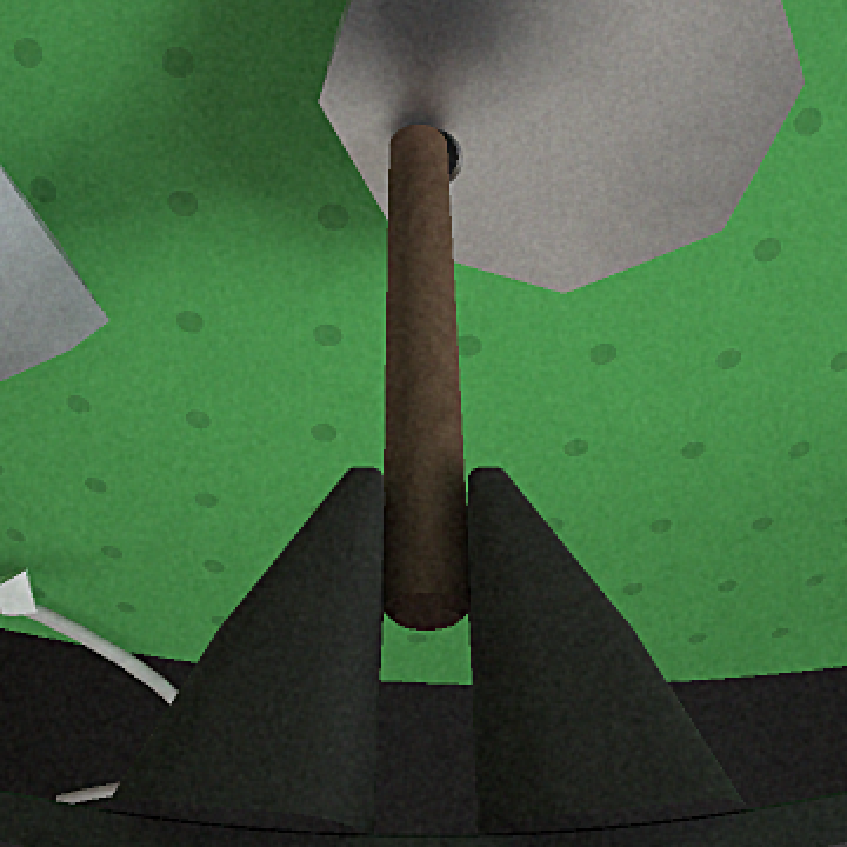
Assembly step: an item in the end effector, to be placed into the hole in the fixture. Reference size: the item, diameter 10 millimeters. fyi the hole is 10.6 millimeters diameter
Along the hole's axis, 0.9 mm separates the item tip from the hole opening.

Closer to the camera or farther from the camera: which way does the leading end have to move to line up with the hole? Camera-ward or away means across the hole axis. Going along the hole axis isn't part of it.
Farther

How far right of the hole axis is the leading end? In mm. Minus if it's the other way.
-1.8

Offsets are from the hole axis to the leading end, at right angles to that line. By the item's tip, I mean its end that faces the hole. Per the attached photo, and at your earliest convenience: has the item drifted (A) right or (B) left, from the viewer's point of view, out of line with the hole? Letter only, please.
B

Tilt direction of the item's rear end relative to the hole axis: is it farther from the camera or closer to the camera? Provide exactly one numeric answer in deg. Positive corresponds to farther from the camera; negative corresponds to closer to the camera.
11

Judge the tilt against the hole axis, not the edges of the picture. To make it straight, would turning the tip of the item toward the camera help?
No

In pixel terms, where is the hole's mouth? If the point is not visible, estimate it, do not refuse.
(428, 159)

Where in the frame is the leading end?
(418, 142)

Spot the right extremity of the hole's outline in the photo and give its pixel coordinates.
(458, 159)

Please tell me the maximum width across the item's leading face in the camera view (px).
43 px

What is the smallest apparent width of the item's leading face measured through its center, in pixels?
33 px

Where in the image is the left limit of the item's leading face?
(396, 142)

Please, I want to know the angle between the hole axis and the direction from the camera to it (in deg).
28°

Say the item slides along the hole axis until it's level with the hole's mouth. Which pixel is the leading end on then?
(418, 140)
